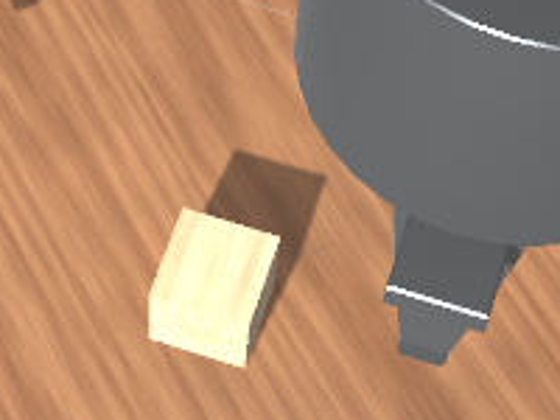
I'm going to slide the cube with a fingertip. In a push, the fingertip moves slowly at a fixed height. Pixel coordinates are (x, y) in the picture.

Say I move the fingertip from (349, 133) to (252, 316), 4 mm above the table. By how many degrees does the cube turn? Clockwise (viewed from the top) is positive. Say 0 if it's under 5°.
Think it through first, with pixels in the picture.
In the picture, it goes mostly down.
The center of mass is at (213, 288). Projected to the push's height, it's at (213, 302).
The push's line passes right of the center of mass.
Pushing down, right of the center of mass, turns it clockwise.
Answer: 57
